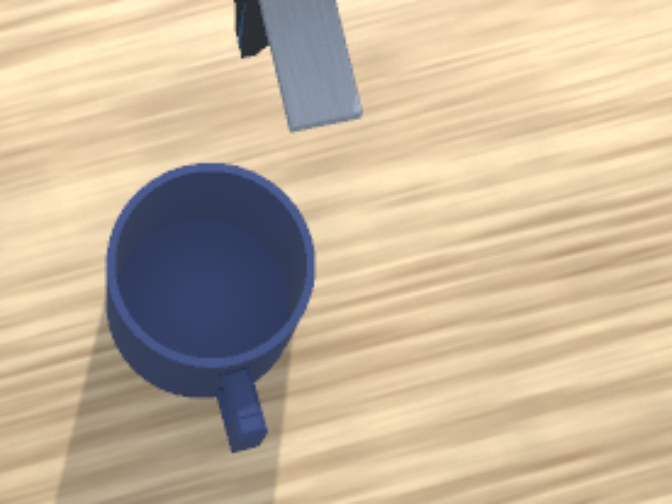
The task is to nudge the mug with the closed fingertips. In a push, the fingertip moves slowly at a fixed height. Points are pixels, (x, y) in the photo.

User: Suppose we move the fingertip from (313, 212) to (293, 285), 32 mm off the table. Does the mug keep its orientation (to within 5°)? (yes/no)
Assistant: no
